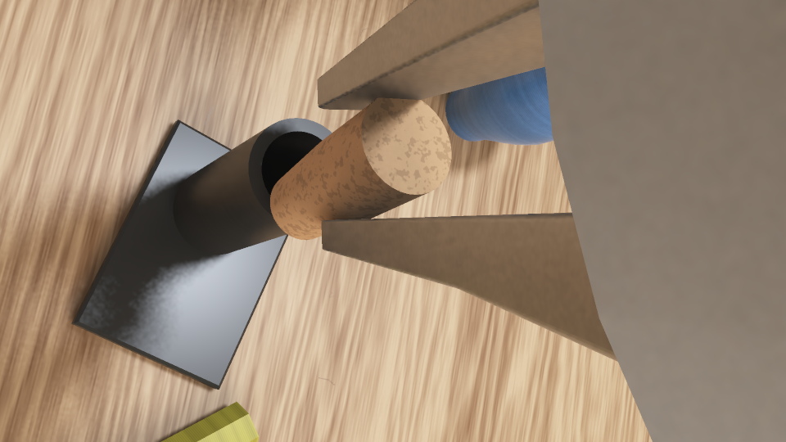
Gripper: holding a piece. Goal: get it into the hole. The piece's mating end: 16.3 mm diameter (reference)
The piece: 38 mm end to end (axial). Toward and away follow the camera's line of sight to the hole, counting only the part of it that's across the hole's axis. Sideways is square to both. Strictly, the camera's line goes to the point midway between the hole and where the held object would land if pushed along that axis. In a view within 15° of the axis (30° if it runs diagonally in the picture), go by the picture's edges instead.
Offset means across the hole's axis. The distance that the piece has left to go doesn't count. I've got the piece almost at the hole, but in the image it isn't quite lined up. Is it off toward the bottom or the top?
bottom
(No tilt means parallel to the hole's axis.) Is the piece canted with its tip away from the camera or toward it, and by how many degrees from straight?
Tip toward the camera, 8°
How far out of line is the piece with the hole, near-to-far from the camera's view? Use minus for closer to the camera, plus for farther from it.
-4.6 mm
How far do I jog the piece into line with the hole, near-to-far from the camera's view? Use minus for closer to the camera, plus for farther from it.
+4.6 mm
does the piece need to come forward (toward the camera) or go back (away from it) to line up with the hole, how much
back, 4.6 mm
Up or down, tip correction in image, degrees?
Up 5°
